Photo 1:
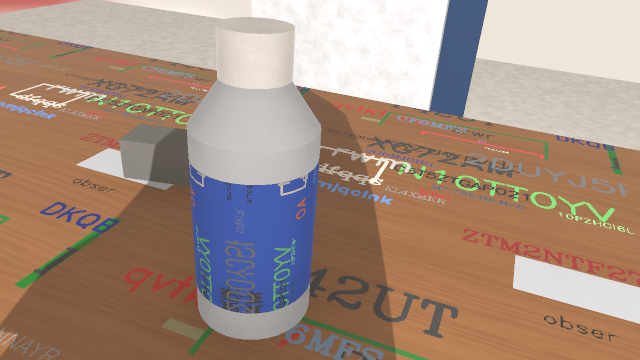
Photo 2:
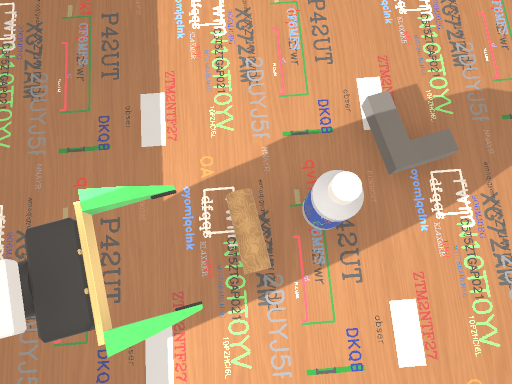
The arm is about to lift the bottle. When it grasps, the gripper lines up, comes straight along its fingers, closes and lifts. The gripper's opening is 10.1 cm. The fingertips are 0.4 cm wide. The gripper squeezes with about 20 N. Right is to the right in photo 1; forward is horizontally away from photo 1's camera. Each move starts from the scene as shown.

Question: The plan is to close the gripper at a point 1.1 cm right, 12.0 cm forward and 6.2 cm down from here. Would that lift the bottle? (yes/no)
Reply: no

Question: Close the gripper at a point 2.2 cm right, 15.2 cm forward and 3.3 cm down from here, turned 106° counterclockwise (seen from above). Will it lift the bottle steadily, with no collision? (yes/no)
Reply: yes

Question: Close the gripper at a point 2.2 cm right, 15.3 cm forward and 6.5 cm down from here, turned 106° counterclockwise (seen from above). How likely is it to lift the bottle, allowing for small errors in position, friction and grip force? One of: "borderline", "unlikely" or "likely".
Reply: likely
